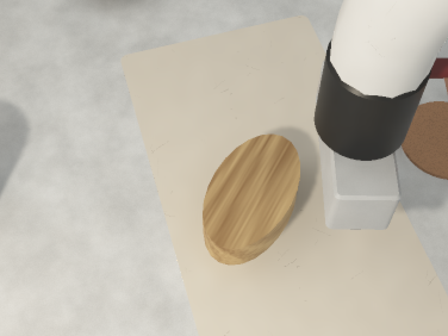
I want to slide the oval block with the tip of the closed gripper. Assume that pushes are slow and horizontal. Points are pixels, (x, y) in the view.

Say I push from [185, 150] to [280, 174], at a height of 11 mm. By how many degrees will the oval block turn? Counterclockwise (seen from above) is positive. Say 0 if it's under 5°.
-48
